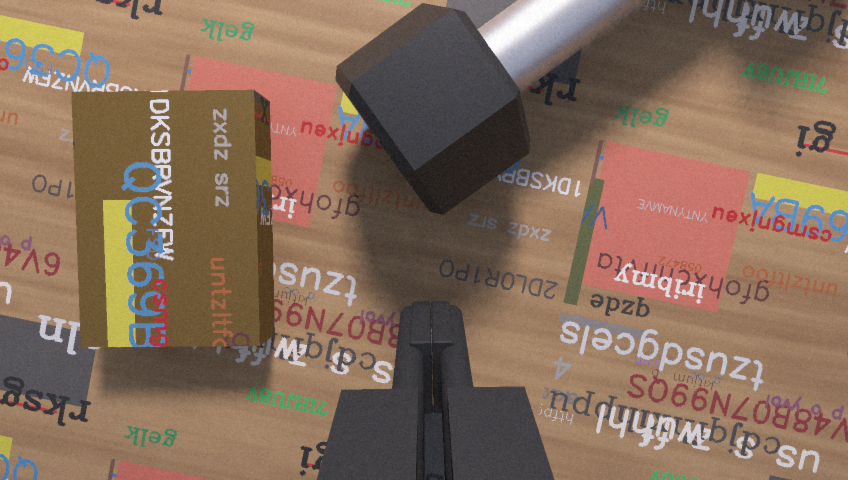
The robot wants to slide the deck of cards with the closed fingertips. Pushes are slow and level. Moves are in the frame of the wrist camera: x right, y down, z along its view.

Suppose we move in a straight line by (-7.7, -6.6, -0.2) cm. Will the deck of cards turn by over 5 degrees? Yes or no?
Yes

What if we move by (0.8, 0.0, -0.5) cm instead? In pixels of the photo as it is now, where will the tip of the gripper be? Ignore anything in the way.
(456, 335)
